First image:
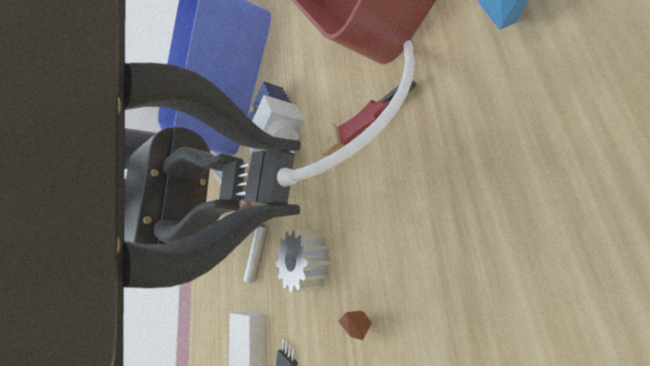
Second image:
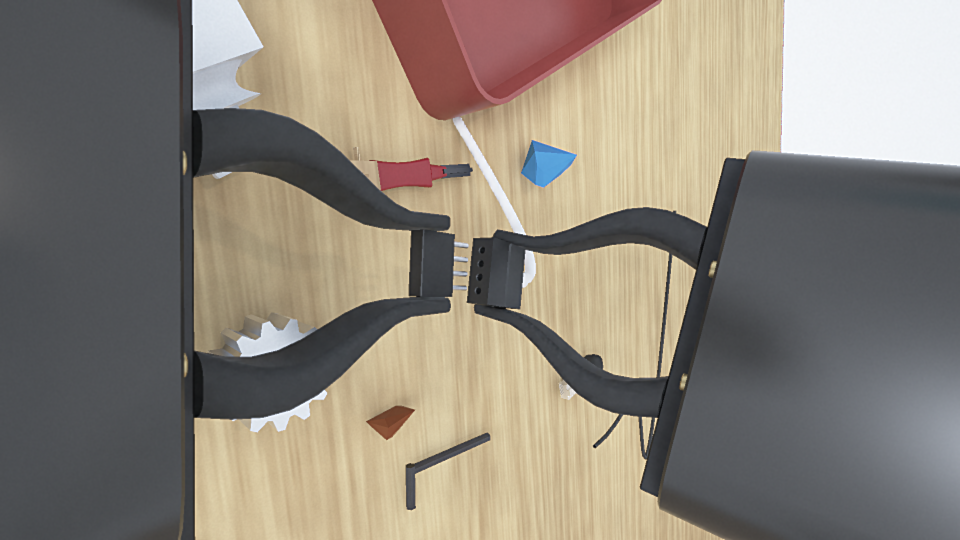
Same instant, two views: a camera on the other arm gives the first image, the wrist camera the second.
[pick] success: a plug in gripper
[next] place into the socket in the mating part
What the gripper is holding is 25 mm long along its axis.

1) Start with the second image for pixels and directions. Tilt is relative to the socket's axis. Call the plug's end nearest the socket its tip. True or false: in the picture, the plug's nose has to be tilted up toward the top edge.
False

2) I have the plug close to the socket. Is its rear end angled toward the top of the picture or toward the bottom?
Bottom
